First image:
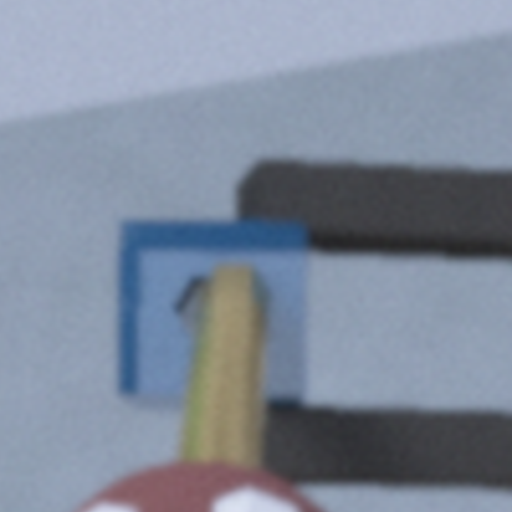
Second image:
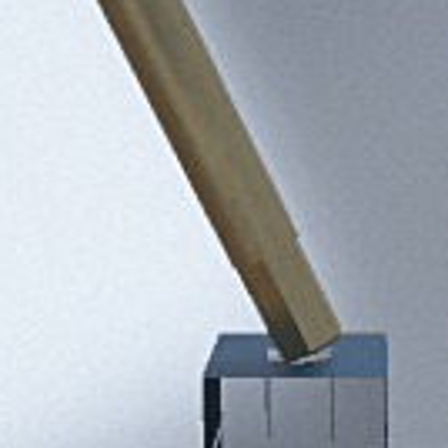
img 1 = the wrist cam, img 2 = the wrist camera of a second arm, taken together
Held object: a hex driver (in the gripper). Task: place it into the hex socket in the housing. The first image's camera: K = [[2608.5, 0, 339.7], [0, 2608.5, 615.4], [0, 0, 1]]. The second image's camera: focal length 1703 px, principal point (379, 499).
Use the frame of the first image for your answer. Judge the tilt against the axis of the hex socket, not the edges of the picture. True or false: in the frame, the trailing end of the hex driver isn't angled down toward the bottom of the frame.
False
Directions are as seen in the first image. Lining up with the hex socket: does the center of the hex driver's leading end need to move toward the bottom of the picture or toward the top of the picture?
Down
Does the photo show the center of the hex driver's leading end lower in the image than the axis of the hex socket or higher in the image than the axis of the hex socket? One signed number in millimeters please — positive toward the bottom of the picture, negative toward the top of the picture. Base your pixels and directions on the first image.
-1
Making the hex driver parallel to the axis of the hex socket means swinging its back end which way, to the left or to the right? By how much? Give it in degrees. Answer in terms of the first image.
0 deg
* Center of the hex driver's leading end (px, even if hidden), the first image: (234, 291)
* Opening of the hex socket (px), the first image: (210, 308)
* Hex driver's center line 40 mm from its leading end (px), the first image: (218, 452)
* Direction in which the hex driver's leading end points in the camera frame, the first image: [0.00, -0.44, 0.90]
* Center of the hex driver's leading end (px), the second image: (313, 347)
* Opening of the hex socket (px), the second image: (299, 353)
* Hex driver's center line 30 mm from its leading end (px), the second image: (165, 50)
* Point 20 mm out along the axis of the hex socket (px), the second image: (295, 141)
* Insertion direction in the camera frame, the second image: [0.00, 0.95, 0.32]
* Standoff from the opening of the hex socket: 1 mm
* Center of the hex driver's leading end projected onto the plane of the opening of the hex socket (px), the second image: (314, 359)
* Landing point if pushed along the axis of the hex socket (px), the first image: (235, 292)
